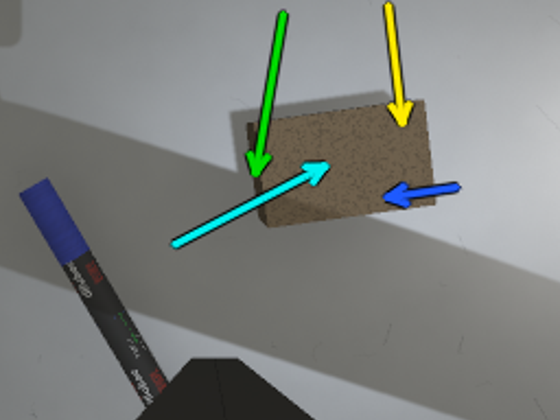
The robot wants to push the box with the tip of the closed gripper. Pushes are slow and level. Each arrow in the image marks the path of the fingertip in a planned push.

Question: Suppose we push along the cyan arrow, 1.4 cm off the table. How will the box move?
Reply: It slides along with almost no turn.
